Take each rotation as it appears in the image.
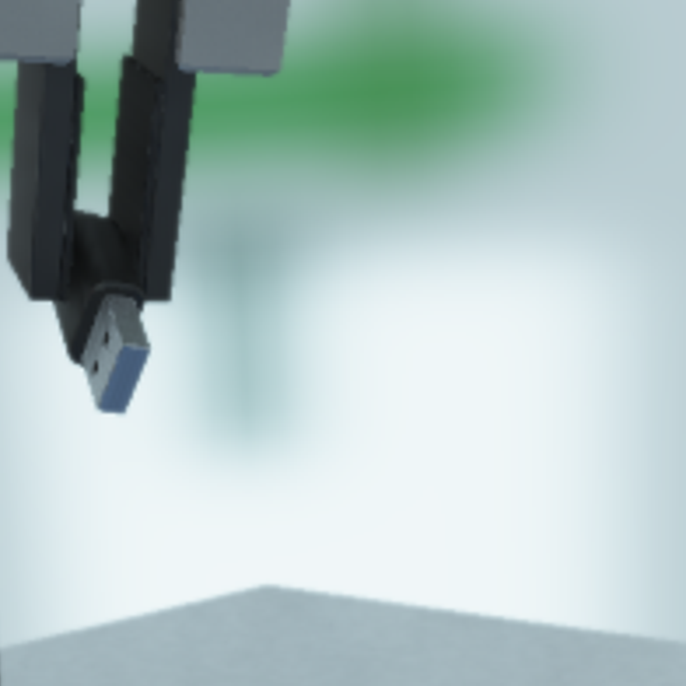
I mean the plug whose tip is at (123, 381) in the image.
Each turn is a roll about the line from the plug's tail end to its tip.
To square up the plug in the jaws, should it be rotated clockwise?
no
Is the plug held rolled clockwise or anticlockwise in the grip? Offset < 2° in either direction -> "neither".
clockwise
